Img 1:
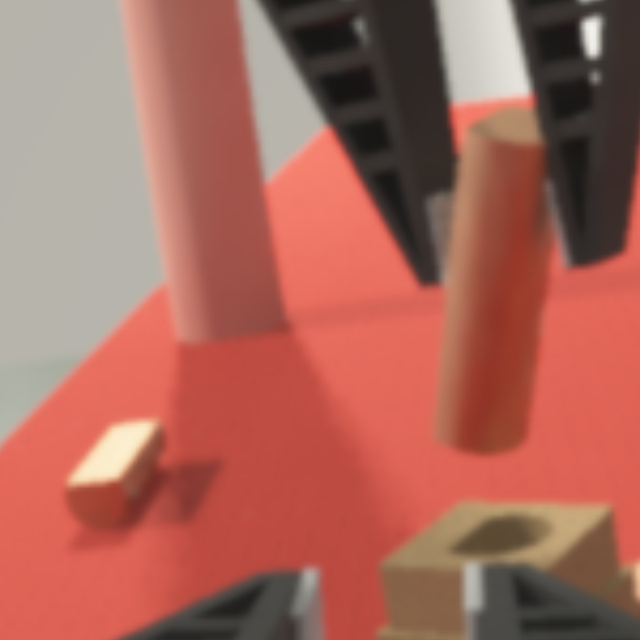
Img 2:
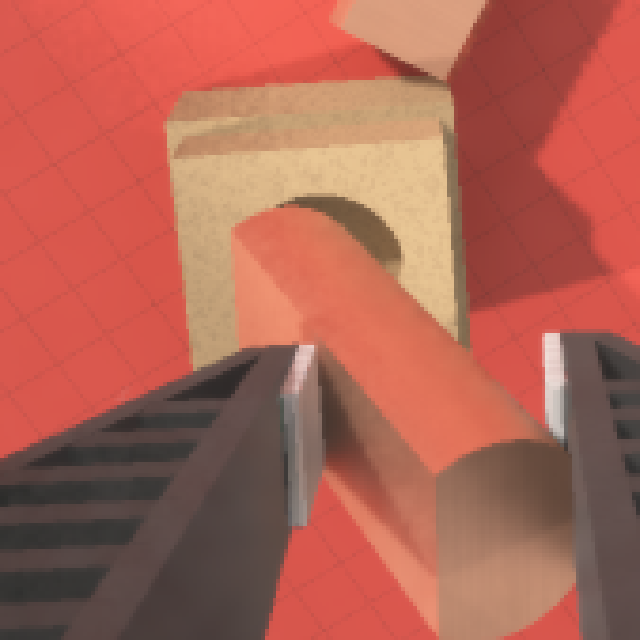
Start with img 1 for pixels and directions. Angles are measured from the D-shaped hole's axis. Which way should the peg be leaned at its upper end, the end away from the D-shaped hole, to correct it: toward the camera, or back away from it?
Back away from it
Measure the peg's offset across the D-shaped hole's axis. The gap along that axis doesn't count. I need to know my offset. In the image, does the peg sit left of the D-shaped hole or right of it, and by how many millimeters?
Left of it, 0.7 mm
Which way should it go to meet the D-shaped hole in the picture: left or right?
Right
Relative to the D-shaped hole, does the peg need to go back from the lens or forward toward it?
Forward toward the lens, 5.7 mm.
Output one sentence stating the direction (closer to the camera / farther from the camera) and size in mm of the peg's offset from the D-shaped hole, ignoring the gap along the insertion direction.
The peg is 5.7 mm farther from the camera.
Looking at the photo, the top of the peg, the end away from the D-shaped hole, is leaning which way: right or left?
right
